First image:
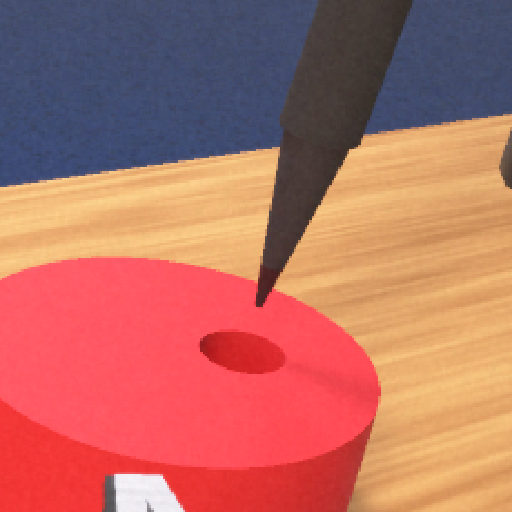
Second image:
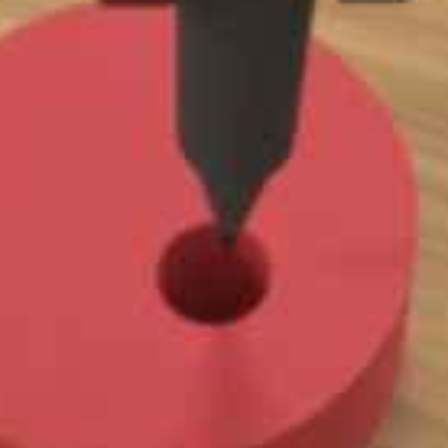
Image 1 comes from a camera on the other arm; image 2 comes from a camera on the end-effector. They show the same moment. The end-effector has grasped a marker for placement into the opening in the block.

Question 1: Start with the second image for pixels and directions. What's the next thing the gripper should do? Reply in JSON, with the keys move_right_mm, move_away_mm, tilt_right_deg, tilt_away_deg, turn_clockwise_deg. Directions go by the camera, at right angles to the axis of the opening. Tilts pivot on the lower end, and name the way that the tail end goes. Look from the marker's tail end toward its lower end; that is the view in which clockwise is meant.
{"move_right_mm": -2.2, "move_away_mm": 0.4, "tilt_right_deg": -3, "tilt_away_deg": 5, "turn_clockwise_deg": 0}
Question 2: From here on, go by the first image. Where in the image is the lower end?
(258, 305)
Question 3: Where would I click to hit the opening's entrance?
(242, 351)
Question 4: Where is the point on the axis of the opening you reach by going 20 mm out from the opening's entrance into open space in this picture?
(264, 254)
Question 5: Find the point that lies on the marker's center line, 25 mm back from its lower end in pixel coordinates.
(301, 181)
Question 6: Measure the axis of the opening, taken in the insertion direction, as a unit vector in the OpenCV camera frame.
[-0.12, 0.81, 0.58]
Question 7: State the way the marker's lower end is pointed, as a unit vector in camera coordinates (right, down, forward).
[-0.22, 0.79, 0.57]
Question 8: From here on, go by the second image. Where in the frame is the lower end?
(228, 244)
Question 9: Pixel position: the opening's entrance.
(214, 273)
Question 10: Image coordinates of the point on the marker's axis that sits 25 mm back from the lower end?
(233, 165)
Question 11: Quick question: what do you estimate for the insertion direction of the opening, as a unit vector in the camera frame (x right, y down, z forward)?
[0.01, 0.54, 0.84]
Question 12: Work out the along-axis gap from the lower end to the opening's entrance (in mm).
9
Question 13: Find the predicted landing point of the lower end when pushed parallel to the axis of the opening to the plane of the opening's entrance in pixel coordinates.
(229, 274)
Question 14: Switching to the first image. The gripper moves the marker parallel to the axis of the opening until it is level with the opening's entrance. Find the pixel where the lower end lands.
(248, 347)
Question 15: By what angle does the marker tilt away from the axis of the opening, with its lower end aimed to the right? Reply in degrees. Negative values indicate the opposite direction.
-6
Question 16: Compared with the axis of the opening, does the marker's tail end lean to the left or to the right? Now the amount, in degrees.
6° right
